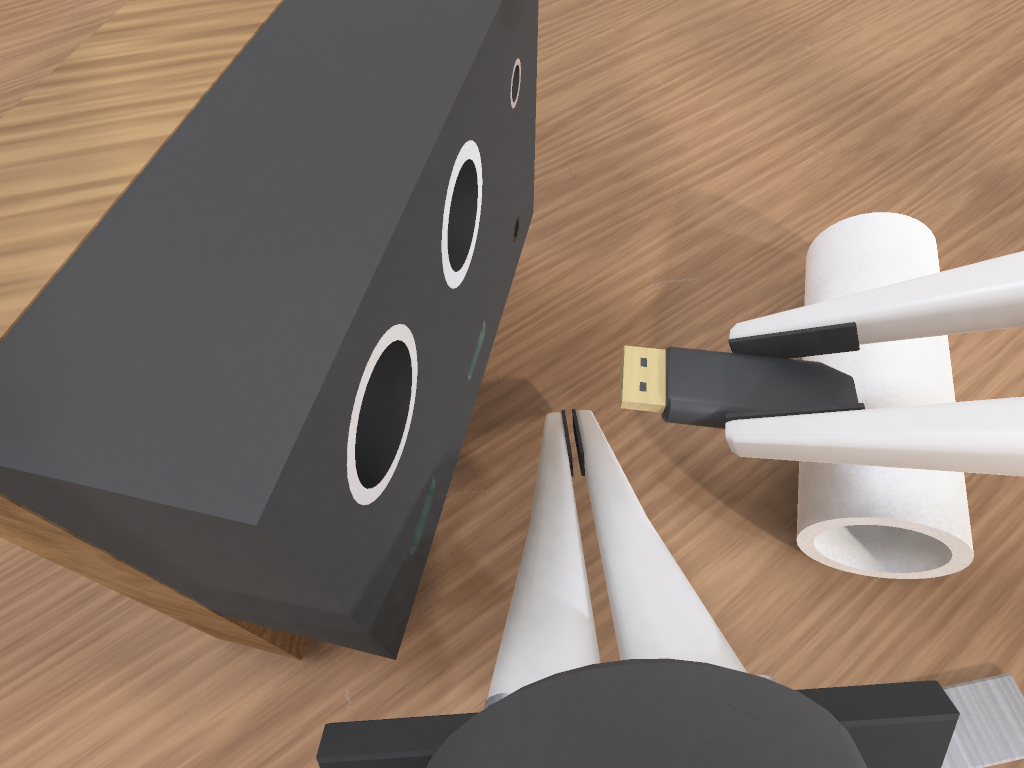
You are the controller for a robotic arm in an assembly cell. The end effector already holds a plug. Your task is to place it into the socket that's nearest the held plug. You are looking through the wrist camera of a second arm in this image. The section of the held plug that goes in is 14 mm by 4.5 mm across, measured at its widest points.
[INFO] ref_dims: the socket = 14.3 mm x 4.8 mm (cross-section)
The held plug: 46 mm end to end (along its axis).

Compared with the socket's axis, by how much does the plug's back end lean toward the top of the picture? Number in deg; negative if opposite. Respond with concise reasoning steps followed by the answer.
Tip at [620, 378]
30 mm back along its center line: [769, 394]
If it were straight, that would be at [769, 406]
The difference has a component of 11.3 px toward the top of the picture
At about 4.96 px/mm, that's 11.3 / 4.96 = 2.3 mm
Its back end leans asin(2.3 / 30) = 4° that way, so its tip points toward the bottom of the picture
Answer: +4
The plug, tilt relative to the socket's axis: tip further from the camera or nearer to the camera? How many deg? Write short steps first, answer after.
If it were straight, the plug would be seen about 92° from end-on
It's seen about 95° from end-on
Its back end leans 95 - 92 = 3° further from the camera, so its tip points nearer to the camera
Answer: Nearer, 3°
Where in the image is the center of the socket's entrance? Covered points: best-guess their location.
[477, 351]
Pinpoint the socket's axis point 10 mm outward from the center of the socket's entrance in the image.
[522, 360]
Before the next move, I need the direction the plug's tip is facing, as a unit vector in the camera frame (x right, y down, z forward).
[-0.99, -0.11, 0.08]
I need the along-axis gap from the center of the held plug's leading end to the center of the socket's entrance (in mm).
30.8 mm
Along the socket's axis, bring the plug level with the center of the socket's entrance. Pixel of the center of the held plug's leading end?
[477, 351]
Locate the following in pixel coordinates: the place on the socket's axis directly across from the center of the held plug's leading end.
[620, 378]
